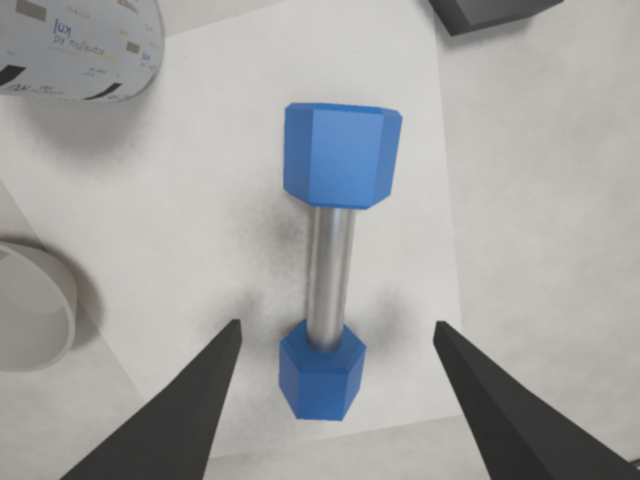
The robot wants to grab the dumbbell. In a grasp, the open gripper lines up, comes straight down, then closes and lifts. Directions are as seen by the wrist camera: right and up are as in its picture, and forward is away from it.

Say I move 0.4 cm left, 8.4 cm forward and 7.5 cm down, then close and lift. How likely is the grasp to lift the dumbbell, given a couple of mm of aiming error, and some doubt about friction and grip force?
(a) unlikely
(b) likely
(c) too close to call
a
